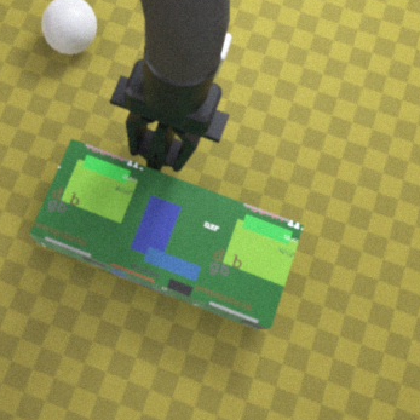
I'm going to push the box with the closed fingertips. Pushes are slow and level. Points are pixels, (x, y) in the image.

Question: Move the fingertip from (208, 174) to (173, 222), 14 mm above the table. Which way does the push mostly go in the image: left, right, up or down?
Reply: down

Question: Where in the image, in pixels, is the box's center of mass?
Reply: (164, 234)

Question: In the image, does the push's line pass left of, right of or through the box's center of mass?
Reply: Through it

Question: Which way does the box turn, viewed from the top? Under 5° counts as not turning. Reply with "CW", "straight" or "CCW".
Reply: straight
